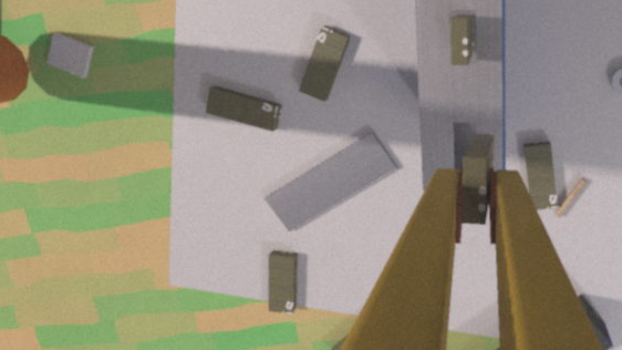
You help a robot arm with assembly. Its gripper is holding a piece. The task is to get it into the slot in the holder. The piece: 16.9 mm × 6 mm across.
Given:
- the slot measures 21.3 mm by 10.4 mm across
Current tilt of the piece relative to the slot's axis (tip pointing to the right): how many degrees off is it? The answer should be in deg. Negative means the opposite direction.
3

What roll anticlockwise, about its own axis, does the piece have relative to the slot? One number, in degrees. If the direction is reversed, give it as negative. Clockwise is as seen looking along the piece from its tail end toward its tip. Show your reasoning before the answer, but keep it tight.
Across its tip, its midline runs from (476, 157) to (493, 158)
Matched to the slot, that would run from (476, 158) to (493, 158)
So it's rolled about 2° clockwise
So: -2

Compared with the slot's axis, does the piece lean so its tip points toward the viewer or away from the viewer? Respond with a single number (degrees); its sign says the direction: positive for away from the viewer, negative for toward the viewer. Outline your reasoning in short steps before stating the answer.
If it were straight, the piece would be seen about 20° from end-on
It's seen about 11° from end-on
Its tail end leans 20 - 11 = 9° toward the viewer, so its tip points away from the viewer
So: 9

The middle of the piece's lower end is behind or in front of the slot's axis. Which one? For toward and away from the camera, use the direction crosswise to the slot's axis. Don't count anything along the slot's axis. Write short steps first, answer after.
Tip at (484, 158), slot at (465, 146)
Gap along the axis ≈ 34.8 mm
Pushed straight in, it lands at (486, 129)
Its miss has a component of 19.3 px toward the viewer
Scale that way ≈ 2.27 px/mm
Offset = 19.3 / 2.27 = 8.5 mm
So: in front

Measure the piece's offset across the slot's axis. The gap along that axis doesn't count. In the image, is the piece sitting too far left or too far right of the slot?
Right

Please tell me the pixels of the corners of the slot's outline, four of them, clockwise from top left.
(452, 122), (477, 122), (478, 170), (454, 170)

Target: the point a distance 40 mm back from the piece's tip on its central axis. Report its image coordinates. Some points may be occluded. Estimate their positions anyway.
(475, 187)

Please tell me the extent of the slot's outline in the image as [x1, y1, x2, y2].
[452, 122, 478, 170]

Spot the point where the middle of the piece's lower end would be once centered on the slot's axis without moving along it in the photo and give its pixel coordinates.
(459, 178)
